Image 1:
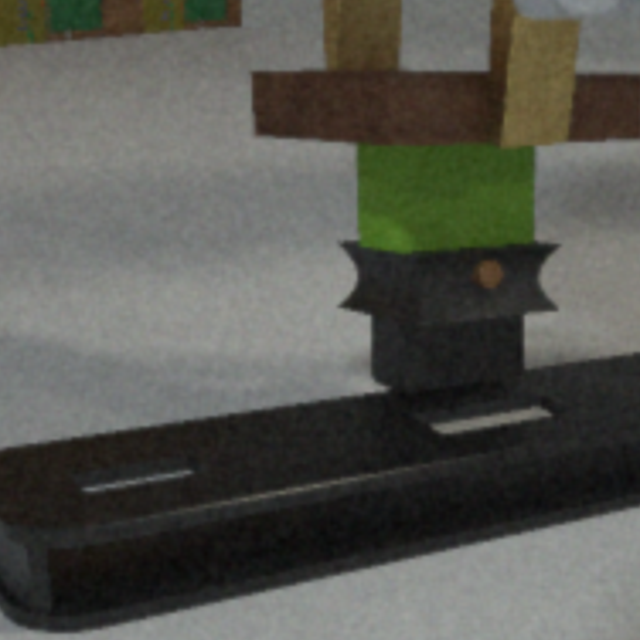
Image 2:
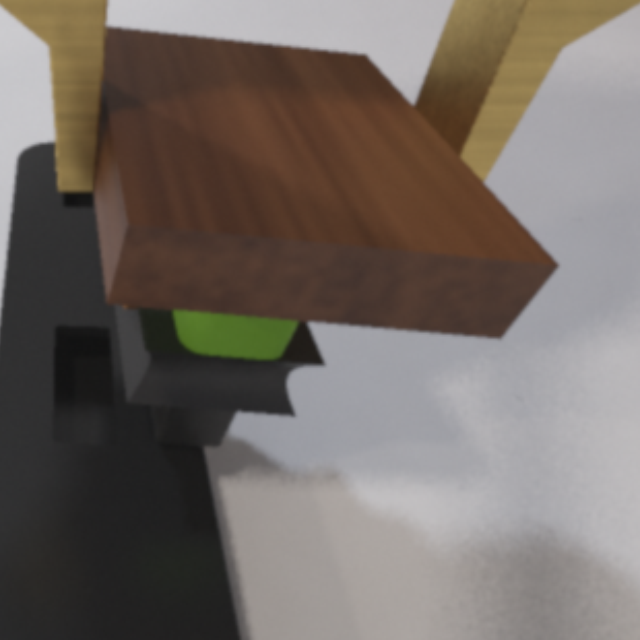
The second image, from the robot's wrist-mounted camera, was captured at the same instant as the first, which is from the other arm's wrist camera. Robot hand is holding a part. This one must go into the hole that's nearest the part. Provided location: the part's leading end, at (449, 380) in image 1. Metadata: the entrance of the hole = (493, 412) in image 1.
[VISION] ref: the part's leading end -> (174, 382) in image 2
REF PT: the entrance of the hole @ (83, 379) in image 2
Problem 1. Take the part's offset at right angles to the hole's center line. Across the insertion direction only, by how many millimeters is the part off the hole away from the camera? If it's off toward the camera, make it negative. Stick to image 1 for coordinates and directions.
+15.7 mm
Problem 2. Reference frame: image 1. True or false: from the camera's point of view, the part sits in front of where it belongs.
False
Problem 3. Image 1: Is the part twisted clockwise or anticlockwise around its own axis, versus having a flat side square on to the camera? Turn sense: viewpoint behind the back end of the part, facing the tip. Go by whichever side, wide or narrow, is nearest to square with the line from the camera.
Anticlockwise
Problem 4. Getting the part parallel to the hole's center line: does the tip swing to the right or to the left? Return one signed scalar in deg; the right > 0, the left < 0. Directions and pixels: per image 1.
-3
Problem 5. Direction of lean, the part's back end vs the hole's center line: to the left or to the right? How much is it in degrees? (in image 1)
Left, 3°
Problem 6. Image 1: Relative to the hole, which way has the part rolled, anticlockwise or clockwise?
Anticlockwise
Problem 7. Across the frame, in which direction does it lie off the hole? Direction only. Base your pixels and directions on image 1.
left
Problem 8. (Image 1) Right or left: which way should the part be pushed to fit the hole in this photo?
It should be pushed to the right.
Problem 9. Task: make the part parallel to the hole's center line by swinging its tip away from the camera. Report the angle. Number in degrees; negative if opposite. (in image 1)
6
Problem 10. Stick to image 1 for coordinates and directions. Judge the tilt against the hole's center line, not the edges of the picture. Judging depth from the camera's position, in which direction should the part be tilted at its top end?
Toward the camera's position
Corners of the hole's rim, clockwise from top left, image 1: (410, 414), (539, 393), (575, 411), (444, 434)
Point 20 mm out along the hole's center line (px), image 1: (498, 314)
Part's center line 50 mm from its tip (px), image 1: (446, 130)
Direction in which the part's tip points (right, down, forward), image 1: [-0.01, 0.96, 0.28]
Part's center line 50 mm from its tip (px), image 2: (252, 180)
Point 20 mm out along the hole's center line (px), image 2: (89, 309)
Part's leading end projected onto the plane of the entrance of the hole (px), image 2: (173, 387)
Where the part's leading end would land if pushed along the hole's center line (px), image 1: (449, 387)
